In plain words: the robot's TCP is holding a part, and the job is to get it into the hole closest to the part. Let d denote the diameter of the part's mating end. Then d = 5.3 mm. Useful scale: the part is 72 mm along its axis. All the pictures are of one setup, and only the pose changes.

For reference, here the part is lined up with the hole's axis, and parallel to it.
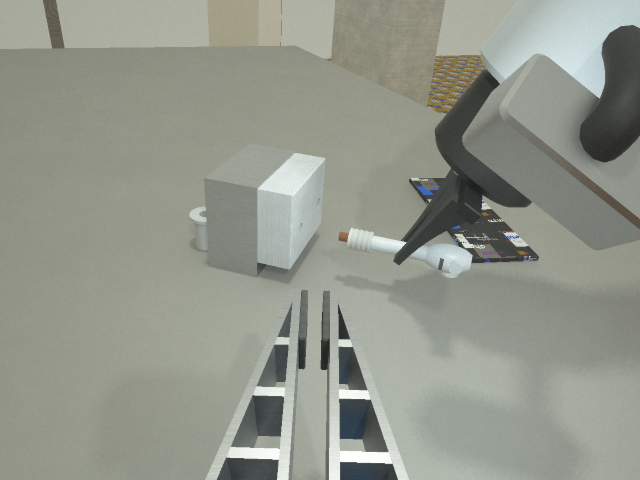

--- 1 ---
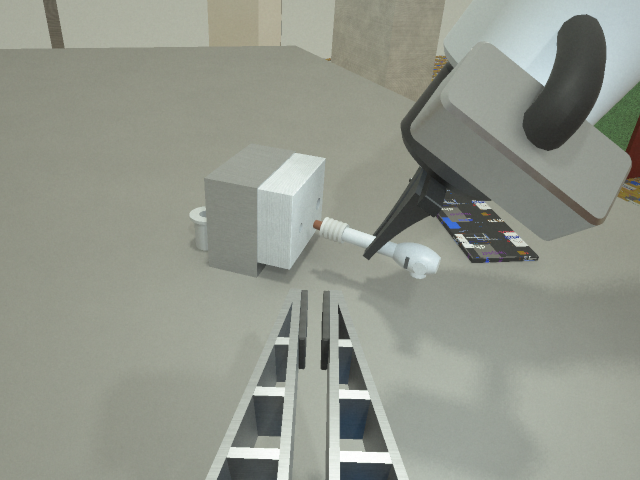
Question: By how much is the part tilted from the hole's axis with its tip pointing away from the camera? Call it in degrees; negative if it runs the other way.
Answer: 7

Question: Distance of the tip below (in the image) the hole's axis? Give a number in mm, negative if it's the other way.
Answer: -3.9
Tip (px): (315, 223)
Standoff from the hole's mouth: 8.0 mm

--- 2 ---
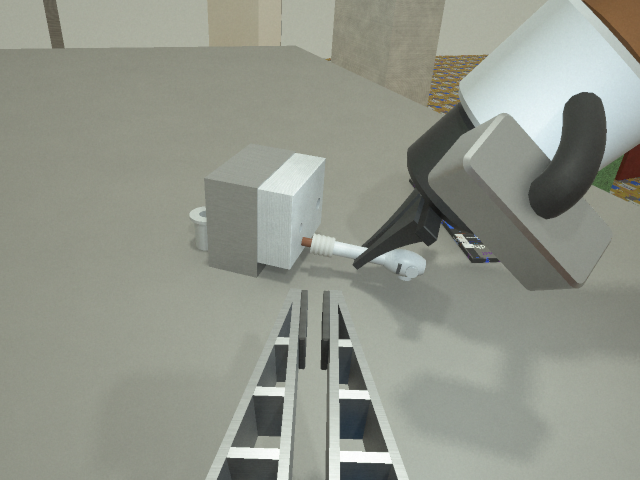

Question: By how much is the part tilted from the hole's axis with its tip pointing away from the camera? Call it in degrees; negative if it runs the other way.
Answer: -11

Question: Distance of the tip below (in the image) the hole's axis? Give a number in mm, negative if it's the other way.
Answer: 7.3
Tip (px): (301, 241)
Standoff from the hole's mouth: 1.0 mm

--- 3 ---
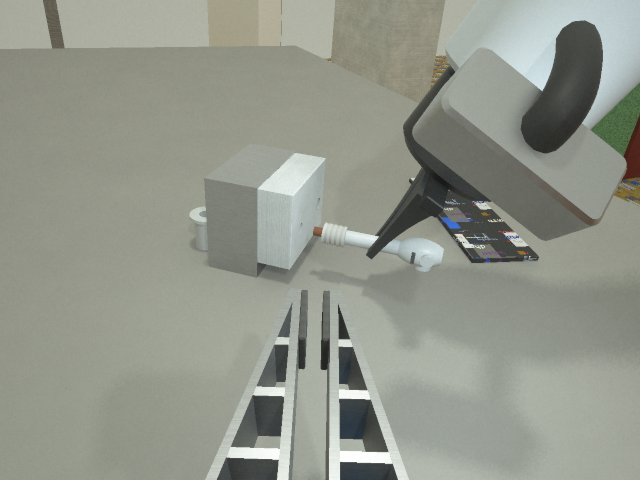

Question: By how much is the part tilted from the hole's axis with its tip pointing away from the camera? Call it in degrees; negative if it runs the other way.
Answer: 0

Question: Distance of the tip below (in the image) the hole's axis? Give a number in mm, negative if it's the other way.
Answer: 0.1
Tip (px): (314, 230)
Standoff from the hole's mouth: 8.2 mm

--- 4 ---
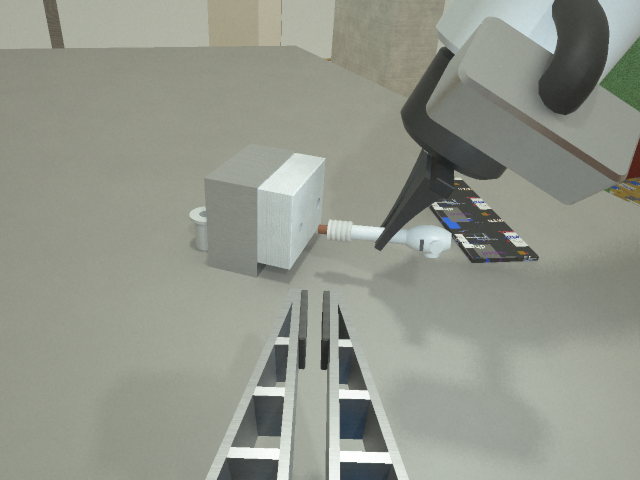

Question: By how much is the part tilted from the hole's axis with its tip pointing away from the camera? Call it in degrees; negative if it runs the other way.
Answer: -2

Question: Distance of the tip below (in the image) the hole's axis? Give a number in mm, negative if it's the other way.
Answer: -1.4
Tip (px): (318, 229)
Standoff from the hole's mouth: 11.2 mm

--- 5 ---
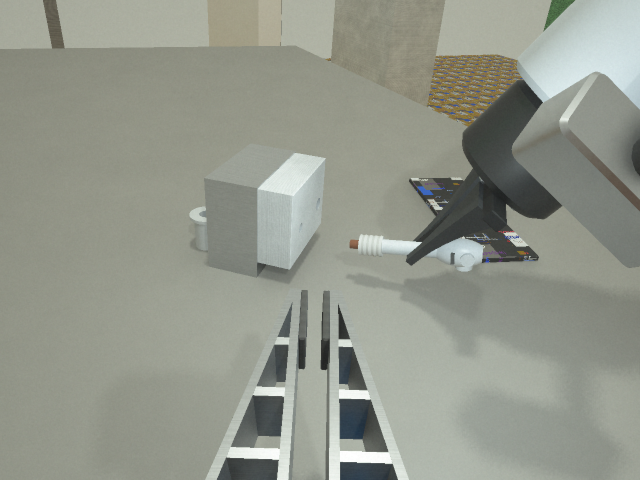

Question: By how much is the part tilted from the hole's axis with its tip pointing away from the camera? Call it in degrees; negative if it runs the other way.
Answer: 5

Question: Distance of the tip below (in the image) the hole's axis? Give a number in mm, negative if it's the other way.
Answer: 3.2
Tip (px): (350, 243)
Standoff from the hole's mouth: 29.1 mm

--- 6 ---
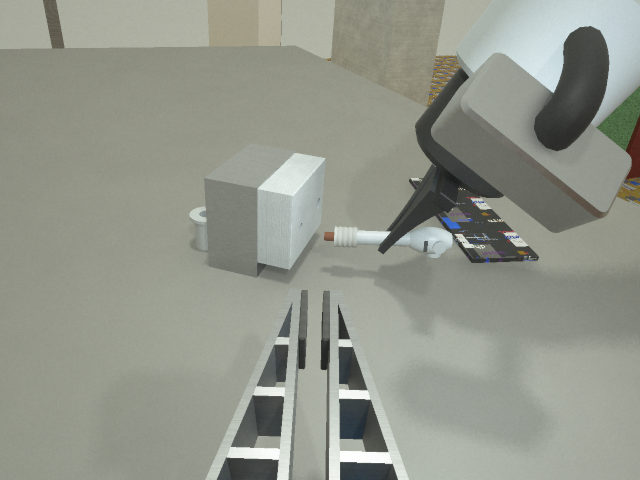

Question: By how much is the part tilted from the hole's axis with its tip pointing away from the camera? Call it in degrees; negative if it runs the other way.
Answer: -8

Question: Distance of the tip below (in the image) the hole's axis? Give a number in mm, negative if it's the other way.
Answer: 1.9
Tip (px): (324, 236)
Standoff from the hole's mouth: 13.1 mm

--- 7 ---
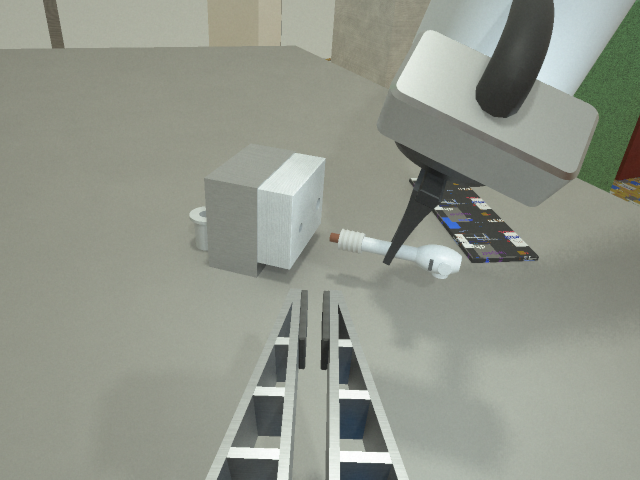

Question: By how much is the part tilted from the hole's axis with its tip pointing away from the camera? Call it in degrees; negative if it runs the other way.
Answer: 0

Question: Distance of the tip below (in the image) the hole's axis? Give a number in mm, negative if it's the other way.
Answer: 1.6
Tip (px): (330, 237)
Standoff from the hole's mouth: 18.1 mm
